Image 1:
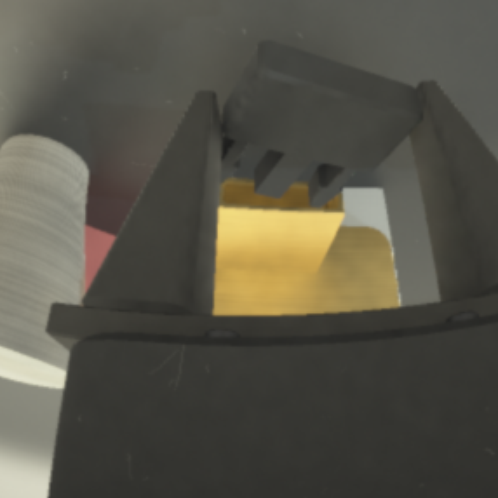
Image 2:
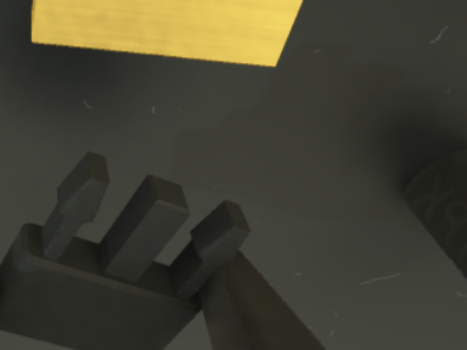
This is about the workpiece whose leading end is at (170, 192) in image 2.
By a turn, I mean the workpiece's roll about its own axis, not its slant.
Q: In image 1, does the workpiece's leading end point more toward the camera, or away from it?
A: away
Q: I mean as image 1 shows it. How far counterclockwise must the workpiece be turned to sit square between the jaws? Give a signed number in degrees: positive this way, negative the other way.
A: 0
